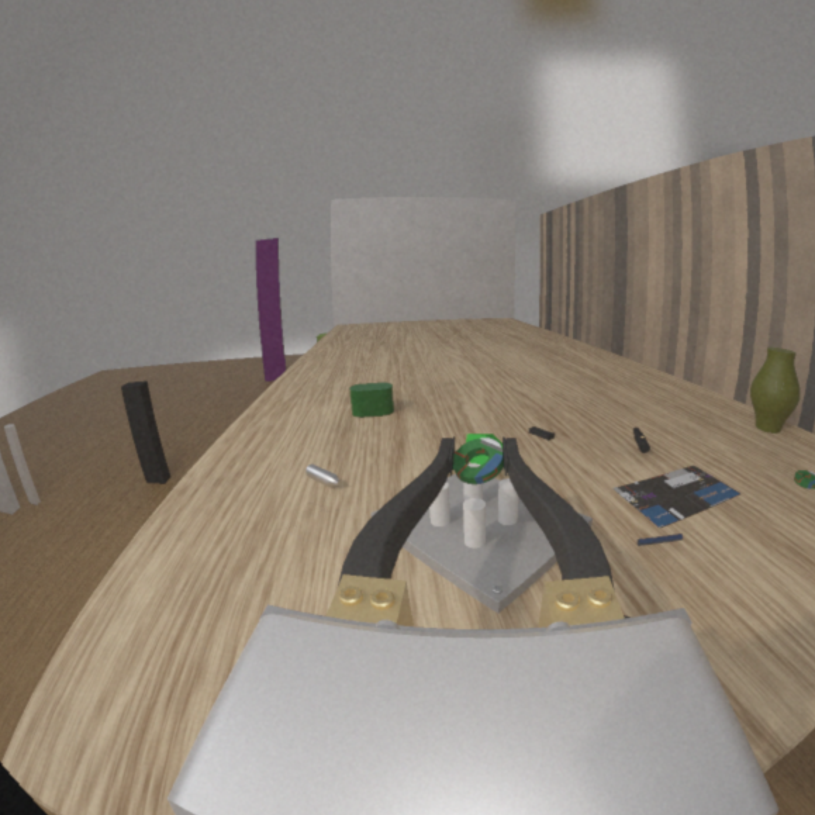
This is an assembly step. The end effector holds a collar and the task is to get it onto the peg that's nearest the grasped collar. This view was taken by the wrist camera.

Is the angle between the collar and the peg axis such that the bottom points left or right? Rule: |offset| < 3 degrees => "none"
right
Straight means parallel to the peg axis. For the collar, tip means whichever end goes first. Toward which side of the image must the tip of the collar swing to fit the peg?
Left
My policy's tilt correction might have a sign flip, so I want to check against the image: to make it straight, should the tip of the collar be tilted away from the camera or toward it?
The tip should be tilted toward the camera.
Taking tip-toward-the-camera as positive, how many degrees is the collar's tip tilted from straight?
-20 degrees
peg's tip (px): (474, 504)
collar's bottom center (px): (479, 464)
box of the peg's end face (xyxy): [463, 498, 485, 510]
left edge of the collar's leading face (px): (454, 469)
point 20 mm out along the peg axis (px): (474, 469)
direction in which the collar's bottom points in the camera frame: [0.25, 0.79, 0.55]
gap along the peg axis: 23 mm
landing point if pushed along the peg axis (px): (479, 504)
